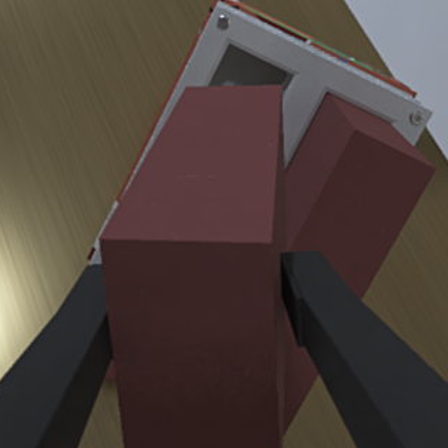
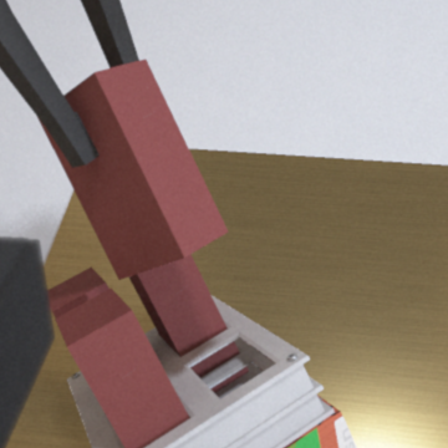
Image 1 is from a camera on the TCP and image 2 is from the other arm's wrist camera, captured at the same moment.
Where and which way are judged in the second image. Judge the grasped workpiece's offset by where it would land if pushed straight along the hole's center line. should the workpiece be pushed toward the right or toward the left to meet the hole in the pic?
toward the right
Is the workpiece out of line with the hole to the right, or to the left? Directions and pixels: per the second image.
left
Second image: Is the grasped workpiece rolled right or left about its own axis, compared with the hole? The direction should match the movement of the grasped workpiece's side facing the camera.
right
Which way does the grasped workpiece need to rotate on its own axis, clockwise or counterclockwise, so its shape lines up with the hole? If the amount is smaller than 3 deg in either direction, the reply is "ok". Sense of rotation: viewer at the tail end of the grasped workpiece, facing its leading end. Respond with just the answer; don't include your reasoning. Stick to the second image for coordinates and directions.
clockwise
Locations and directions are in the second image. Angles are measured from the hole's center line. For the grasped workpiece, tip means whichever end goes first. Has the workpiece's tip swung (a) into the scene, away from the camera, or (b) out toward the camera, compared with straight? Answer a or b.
b
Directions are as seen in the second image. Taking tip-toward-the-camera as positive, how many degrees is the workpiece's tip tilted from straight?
9 degrees
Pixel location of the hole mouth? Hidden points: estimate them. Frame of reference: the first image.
(234, 113)
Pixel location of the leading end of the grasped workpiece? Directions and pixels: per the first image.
(237, 161)
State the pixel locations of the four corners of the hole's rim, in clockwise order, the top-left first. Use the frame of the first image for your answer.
(229, 43), (294, 75), (239, 182), (175, 150)
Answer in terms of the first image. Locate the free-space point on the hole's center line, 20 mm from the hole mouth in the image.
(234, 126)
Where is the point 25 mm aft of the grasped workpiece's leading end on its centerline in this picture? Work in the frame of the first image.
(229, 201)
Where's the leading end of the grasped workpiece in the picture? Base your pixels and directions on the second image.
(172, 256)
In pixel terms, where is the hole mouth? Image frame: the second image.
(229, 363)
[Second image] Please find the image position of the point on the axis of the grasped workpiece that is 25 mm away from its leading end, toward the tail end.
(148, 207)
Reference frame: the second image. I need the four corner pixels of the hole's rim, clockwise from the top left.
(187, 364), (237, 334), (275, 361), (219, 397)
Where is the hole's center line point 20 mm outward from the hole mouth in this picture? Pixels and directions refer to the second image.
(211, 328)
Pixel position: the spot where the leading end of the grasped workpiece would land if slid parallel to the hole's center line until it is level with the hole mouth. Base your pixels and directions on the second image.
(227, 364)
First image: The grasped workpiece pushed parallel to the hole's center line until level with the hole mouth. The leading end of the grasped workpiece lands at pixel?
(236, 115)
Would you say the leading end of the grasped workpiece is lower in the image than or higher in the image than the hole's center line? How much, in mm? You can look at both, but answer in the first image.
0.5 mm lower
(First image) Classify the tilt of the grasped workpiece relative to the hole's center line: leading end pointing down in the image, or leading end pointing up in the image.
up
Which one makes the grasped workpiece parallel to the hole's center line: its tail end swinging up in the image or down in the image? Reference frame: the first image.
up
